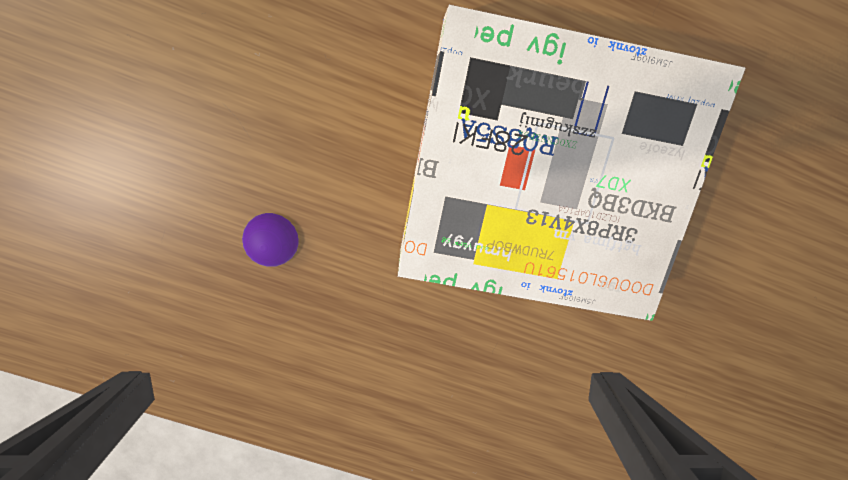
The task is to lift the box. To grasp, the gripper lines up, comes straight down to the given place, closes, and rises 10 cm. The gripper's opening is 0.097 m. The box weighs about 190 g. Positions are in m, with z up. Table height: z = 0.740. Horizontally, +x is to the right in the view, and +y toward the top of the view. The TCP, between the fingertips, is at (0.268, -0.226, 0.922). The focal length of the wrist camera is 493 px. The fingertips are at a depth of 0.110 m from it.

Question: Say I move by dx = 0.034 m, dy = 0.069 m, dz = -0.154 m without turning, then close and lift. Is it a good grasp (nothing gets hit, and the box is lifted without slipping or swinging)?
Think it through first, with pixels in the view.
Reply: Open fingertips: (366, 70) and (569, 72)
Their height above the table: 0.028 m
Way in: a finger hits the box at (584, 64).
Answer: No

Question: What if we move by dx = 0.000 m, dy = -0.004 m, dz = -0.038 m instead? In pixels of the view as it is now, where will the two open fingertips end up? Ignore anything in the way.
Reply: (221, 320) and (545, 321)

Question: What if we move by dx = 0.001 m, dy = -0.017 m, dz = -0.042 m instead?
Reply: (234, 353) and (543, 354)

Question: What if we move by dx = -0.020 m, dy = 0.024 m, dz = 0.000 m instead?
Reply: (37, 285) and (506, 287)

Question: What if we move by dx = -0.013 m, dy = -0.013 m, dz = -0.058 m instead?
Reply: (208, 318) and (492, 318)

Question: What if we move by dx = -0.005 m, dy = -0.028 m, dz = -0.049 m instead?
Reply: (229, 371) and (518, 372)

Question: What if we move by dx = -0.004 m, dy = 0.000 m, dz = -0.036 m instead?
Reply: (203, 313) and (536, 314)

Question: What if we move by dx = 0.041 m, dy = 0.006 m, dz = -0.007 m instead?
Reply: (342, 343) and (755, 344)
